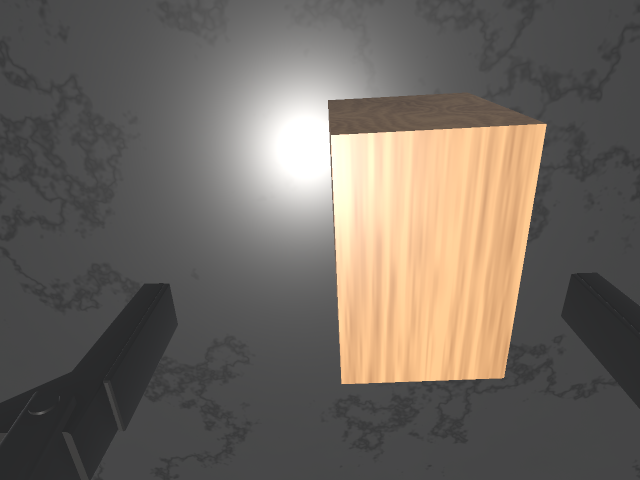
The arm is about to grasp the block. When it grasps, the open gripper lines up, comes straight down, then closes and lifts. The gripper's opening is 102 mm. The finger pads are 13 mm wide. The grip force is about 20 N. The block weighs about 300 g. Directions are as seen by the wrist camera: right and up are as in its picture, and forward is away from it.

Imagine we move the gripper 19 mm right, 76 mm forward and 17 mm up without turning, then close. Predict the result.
It's held firmly, and lifts cleanly.
